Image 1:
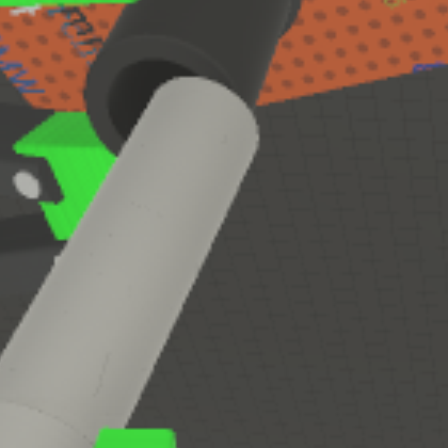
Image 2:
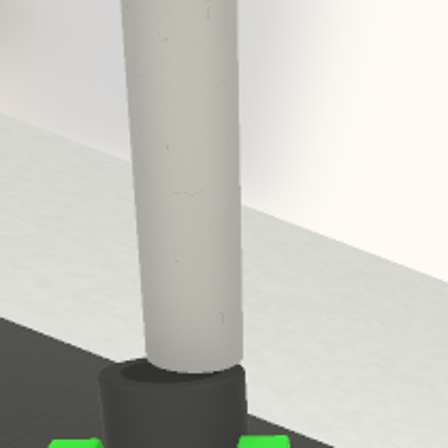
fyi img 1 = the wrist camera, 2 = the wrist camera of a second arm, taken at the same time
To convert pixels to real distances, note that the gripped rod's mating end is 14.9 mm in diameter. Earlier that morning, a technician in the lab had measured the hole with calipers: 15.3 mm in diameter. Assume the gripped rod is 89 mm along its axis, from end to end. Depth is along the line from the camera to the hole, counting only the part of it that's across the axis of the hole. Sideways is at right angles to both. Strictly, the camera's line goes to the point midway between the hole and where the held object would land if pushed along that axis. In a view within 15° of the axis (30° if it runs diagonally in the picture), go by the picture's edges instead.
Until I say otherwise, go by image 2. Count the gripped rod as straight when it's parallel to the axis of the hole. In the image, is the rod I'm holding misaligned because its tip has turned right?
No
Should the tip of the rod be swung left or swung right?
It should be swung right.
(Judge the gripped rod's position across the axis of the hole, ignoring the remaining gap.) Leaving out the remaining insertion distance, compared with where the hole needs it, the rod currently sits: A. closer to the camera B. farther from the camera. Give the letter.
B
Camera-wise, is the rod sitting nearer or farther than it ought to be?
farther
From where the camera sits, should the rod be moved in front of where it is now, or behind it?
in front
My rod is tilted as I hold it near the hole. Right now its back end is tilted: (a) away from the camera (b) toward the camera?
b
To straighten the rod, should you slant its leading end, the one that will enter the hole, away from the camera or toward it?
toward
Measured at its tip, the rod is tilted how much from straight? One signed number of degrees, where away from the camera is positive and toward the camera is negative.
+9°
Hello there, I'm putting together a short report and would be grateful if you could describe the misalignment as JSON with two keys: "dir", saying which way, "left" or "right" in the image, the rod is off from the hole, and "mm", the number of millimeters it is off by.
{"dir": "right", "mm": 3.6}
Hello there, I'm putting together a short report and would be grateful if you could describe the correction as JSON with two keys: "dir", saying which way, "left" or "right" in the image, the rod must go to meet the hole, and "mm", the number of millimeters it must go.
{"dir": "left", "mm": 3.6}
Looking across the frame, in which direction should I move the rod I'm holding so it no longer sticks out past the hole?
To the left.
